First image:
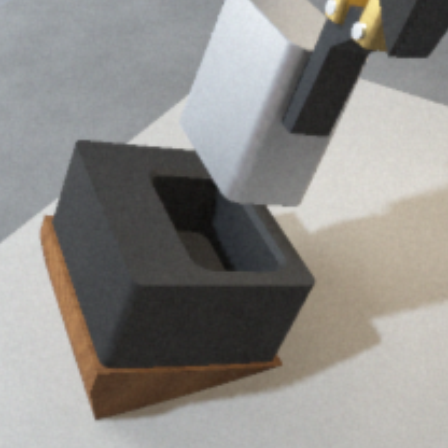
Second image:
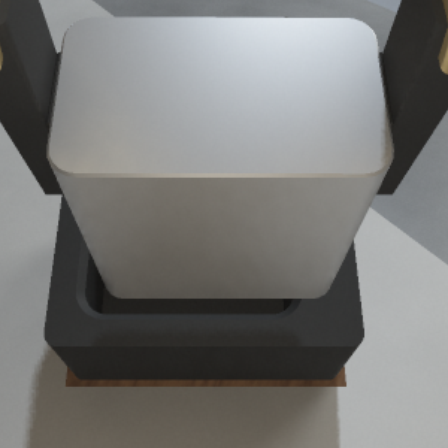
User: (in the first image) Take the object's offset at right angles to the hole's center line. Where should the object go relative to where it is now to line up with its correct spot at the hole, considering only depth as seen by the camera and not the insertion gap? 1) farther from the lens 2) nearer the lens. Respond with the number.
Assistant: 2
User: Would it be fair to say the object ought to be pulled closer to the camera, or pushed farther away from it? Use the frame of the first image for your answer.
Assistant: pulled
